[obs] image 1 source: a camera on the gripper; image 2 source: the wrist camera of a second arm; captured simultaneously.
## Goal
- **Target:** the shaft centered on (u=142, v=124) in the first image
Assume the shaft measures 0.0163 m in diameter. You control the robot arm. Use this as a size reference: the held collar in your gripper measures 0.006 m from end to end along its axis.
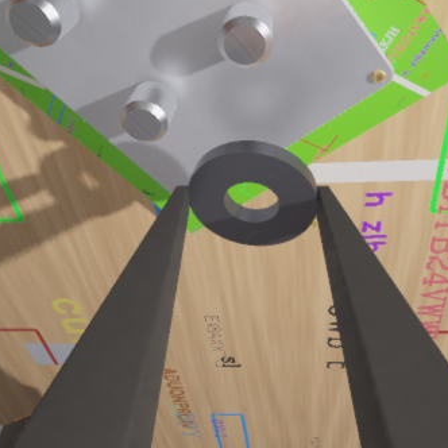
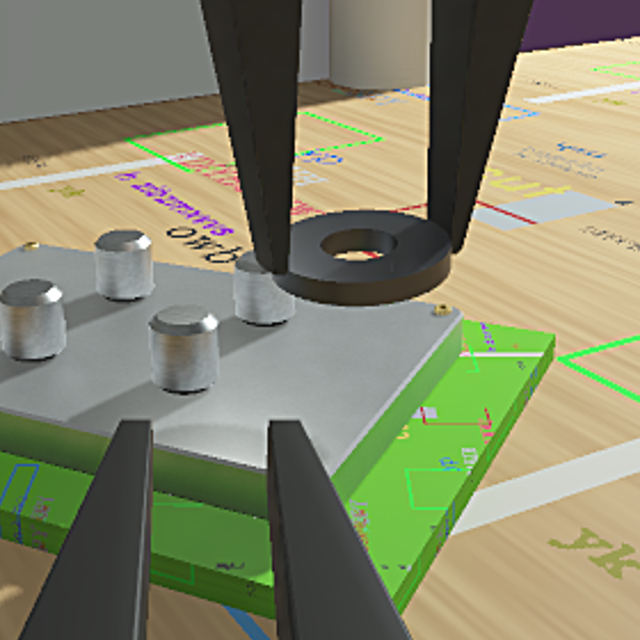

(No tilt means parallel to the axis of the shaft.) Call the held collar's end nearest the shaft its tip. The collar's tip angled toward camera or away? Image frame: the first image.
toward

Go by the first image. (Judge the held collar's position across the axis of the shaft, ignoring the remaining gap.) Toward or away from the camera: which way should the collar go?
Toward the camera

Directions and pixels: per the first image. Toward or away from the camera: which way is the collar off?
Away from the camera

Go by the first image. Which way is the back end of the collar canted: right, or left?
It's canted left.

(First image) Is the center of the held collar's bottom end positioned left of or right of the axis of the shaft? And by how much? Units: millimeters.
Right, 40.7 mm
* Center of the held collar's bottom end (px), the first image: (253, 190)
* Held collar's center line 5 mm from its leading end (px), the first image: (251, 201)
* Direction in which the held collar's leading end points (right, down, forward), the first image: [0.13, -0.57, 0.81]
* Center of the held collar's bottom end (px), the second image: (359, 267)
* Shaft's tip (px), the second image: (183, 314)
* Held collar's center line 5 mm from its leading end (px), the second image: (359, 247)
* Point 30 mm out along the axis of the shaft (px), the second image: (177, 192)
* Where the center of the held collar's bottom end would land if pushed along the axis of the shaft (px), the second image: (359, 311)
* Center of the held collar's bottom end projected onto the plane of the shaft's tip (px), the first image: (254, 169)
